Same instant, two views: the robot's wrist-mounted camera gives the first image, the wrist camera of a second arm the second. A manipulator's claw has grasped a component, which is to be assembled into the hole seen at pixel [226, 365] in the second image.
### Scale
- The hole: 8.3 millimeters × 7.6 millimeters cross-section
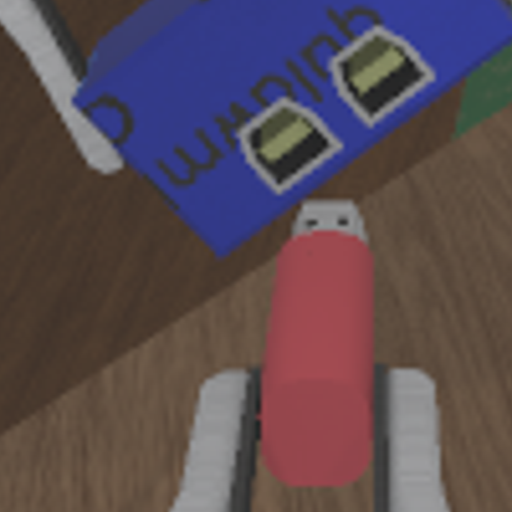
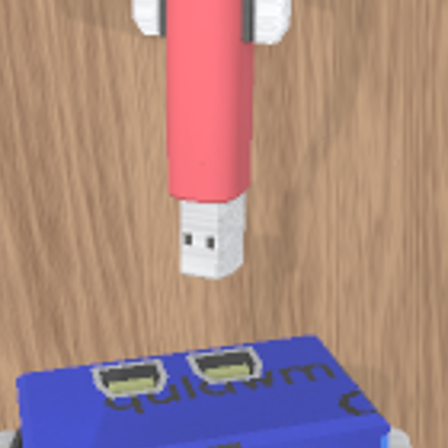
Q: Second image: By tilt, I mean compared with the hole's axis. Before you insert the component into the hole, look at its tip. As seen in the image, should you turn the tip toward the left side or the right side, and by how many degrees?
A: The right side, 2 degrees
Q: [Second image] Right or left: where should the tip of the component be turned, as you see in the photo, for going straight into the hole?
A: right
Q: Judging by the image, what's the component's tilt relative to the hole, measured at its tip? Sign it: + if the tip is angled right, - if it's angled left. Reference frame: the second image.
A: -2°
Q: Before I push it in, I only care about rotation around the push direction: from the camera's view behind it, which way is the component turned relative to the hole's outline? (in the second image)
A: Clockwise
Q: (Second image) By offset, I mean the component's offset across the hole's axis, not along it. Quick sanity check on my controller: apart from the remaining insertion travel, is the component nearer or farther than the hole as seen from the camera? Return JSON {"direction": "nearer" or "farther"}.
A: {"direction": "farther"}
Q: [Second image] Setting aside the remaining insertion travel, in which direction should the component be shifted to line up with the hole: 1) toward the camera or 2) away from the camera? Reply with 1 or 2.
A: 1
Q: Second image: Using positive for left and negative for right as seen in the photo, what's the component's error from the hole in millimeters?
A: +2.3 mm
